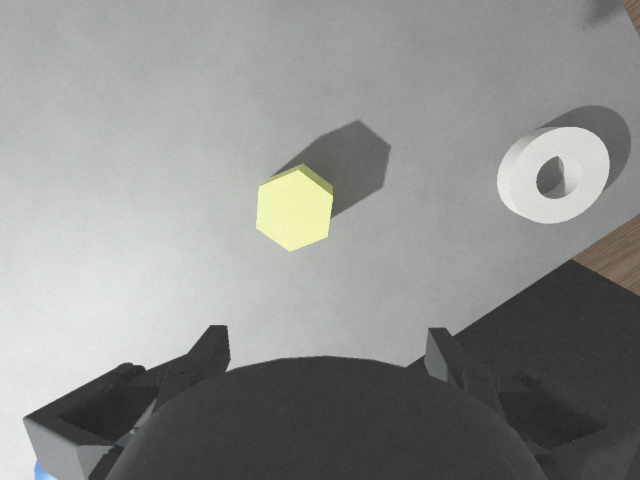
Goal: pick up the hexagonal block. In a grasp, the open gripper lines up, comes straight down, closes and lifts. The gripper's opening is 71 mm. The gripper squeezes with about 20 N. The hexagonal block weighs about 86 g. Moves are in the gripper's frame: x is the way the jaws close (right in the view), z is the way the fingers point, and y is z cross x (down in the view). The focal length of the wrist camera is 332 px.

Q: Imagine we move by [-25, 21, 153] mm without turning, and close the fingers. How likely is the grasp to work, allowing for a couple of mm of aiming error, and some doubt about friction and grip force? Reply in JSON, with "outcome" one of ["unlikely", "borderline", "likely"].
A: {"outcome": "unlikely"}
